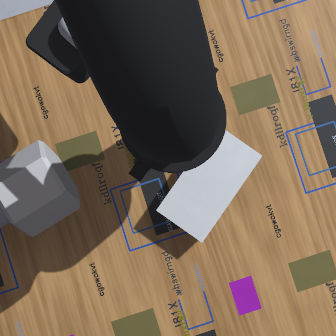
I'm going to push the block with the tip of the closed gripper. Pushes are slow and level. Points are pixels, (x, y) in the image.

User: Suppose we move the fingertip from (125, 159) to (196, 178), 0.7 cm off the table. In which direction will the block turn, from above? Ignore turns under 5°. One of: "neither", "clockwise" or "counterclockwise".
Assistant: neither
